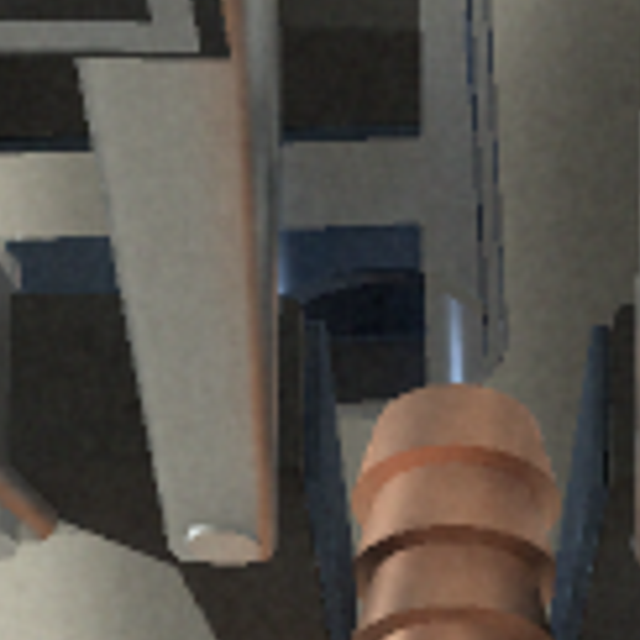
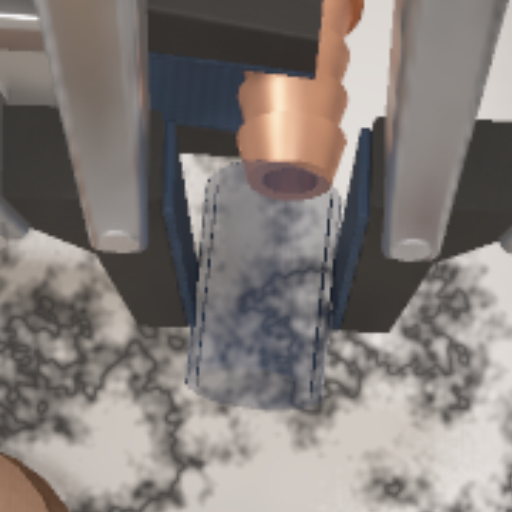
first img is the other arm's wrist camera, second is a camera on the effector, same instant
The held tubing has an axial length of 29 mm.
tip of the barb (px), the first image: (456, 435)
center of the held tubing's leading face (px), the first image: (379, 351)
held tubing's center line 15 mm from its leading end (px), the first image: (370, 164)
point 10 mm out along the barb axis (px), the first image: (458, 318)
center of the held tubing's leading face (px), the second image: (274, 198)
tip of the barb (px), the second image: (290, 181)
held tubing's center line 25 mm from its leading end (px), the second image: (256, 363)
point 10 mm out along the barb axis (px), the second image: (287, 246)
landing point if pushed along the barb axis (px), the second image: (275, 160)
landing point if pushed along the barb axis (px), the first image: (378, 416)
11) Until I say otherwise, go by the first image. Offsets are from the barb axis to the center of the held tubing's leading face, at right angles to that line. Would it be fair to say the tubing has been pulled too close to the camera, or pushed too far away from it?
pulled
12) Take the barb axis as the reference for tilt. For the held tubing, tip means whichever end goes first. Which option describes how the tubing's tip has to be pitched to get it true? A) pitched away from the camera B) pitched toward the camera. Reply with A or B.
B
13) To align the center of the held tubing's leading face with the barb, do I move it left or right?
right
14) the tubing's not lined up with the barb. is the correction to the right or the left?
to the right
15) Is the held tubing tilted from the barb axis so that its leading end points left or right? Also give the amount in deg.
right, 4°
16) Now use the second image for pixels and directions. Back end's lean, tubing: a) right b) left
b
